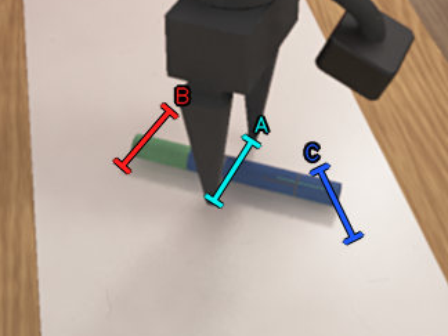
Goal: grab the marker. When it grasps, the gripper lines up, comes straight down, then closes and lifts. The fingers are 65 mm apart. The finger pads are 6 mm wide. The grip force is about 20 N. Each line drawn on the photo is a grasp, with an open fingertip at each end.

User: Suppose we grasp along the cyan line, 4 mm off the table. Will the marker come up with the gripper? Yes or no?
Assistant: Yes
